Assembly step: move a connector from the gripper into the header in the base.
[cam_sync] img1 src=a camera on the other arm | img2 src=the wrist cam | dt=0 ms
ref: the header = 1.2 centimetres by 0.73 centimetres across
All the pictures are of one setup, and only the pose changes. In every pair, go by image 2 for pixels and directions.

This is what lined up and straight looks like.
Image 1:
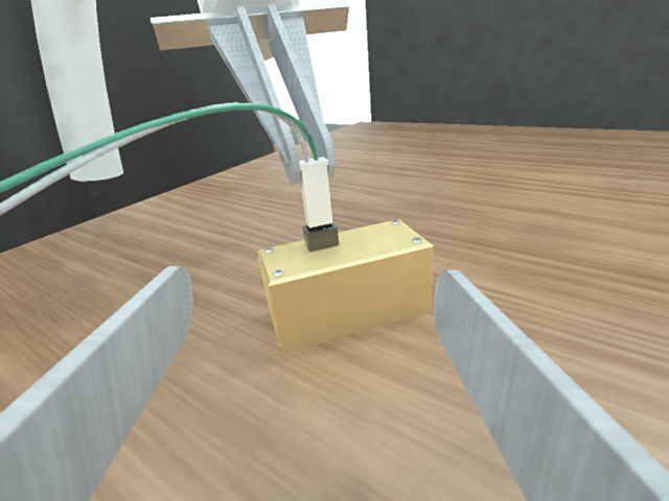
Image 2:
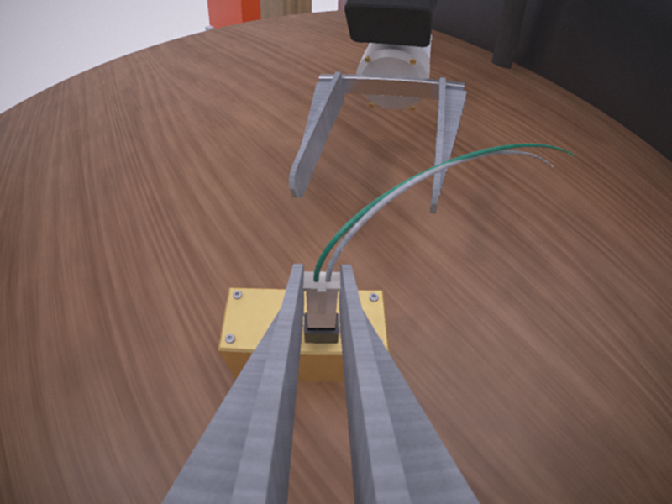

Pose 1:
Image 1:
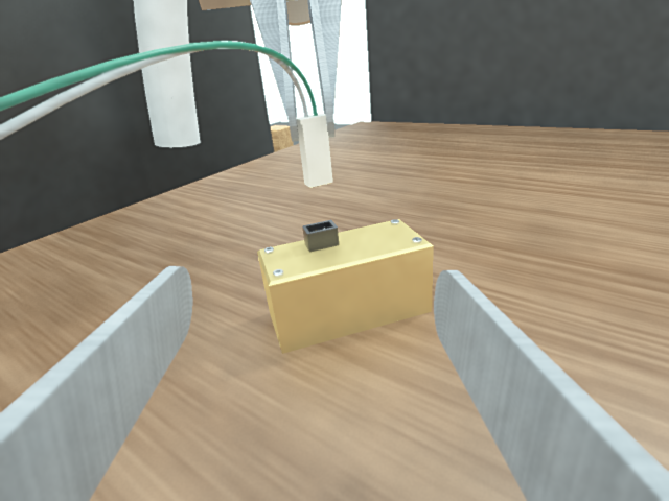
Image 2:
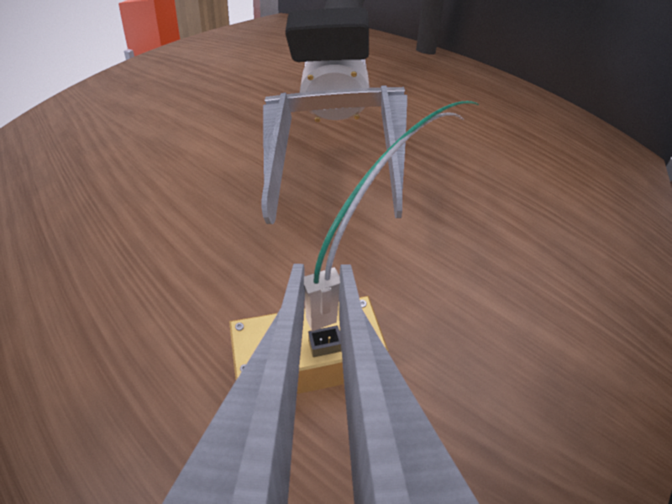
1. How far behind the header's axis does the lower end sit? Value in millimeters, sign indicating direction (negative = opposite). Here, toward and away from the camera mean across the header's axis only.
-2.4
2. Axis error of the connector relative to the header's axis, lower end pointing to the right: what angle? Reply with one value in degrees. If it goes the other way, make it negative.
0
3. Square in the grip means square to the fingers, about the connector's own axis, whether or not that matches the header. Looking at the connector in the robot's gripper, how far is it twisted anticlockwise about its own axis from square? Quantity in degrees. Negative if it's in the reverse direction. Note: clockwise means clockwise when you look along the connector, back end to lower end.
+22
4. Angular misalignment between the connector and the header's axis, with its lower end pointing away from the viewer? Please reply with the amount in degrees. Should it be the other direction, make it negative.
0
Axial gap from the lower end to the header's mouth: 20.4 mm

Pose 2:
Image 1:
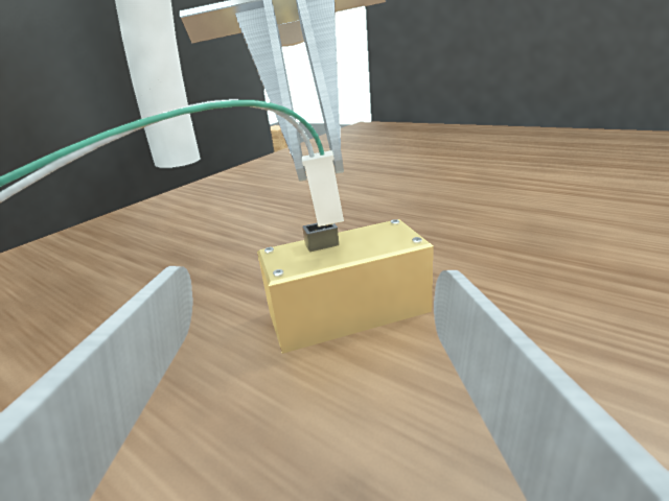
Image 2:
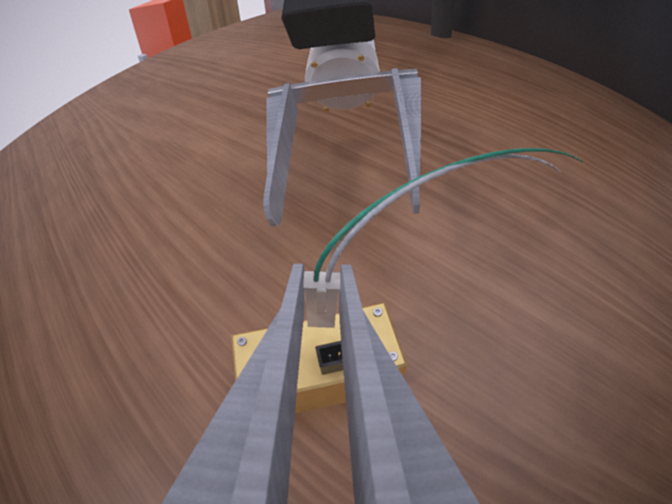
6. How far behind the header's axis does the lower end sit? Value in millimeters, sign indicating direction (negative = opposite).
+12.6
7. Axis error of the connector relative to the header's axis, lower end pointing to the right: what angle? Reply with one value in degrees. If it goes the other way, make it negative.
-5
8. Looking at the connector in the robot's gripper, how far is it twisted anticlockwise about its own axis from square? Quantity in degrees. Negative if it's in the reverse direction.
-2
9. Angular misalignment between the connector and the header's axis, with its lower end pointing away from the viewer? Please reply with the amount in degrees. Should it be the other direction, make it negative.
0
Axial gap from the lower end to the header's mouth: 7.2 mm

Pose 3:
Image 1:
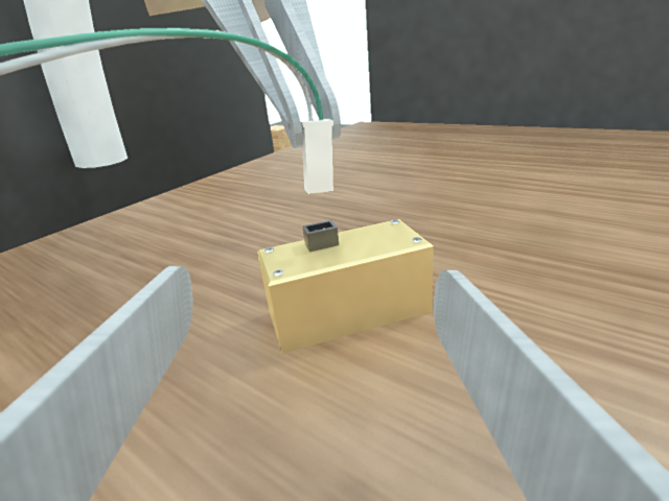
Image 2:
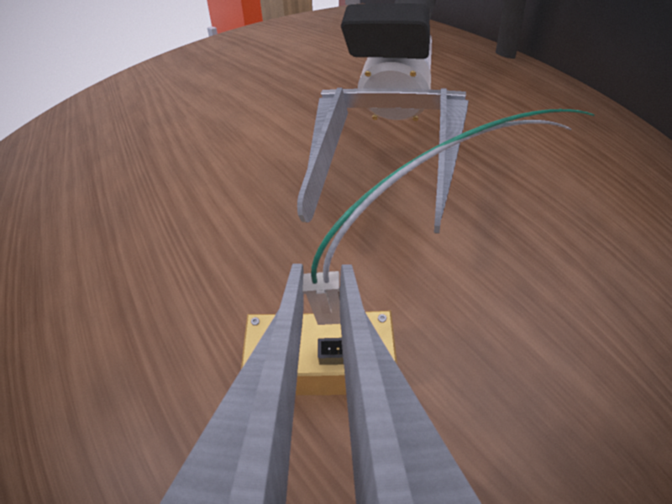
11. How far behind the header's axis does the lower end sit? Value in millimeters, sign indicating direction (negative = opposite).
+5.7
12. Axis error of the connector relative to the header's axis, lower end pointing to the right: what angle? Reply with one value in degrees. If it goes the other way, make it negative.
+5
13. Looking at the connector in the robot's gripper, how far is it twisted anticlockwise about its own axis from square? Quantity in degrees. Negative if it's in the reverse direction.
0
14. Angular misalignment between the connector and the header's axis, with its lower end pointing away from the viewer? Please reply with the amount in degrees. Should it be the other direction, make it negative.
+2
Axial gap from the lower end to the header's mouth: 19.7 mm
